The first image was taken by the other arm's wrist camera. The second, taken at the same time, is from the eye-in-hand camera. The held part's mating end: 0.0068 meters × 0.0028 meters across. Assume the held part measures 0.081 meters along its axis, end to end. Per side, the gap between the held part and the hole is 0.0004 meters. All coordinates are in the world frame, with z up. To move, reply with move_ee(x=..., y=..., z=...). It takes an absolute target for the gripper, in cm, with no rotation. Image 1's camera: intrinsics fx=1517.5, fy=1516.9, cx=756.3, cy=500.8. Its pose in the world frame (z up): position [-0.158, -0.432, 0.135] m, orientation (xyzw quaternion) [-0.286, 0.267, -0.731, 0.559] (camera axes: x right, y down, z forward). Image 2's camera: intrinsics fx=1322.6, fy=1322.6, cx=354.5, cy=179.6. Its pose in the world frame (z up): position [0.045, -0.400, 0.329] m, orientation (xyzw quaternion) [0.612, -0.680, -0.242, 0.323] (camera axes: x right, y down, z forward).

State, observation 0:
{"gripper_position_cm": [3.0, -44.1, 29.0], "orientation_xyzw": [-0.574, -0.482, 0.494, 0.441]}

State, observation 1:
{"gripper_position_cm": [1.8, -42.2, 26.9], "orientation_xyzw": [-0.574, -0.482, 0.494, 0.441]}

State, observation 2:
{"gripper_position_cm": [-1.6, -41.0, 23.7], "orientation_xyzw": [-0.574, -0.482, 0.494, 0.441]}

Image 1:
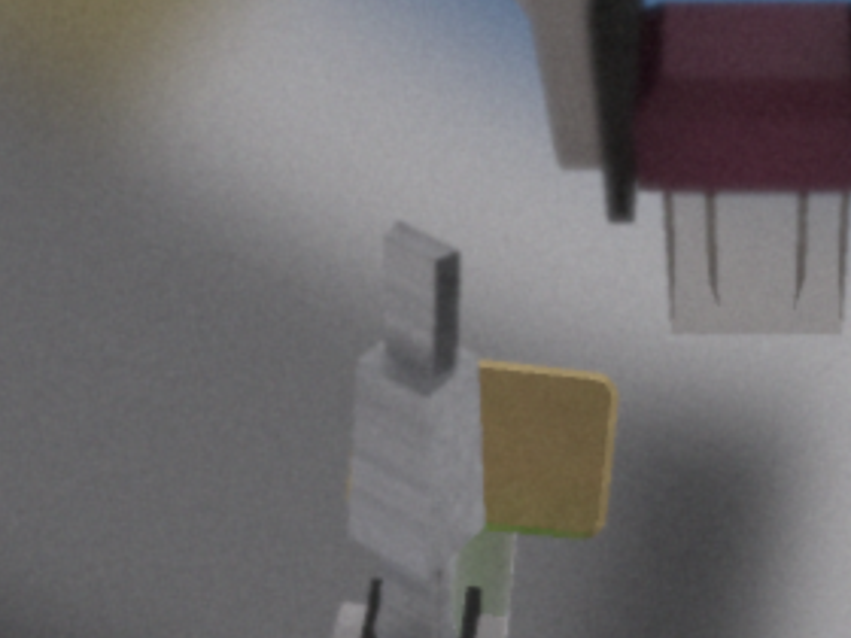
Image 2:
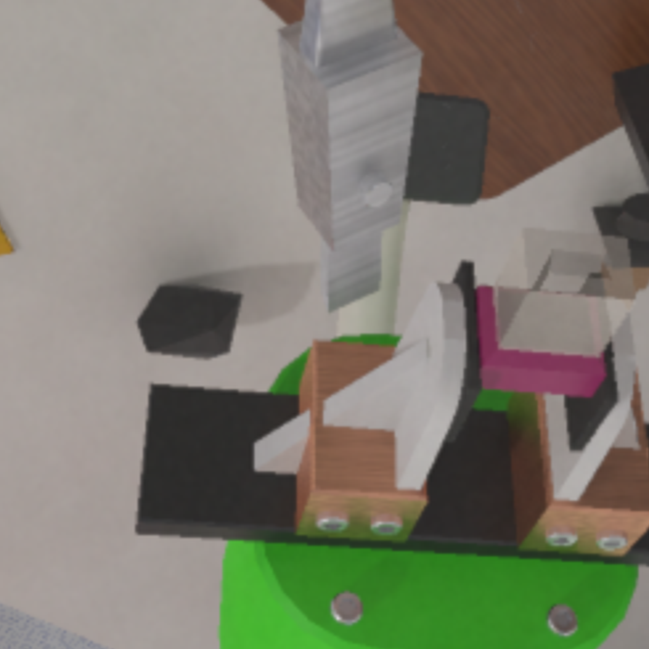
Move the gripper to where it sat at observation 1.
move_ee(x=1.8, y=-42.2, z=26.9)
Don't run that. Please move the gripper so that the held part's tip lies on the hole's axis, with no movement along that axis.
move_ee(x=-2.1, y=-44.0, z=23.1)
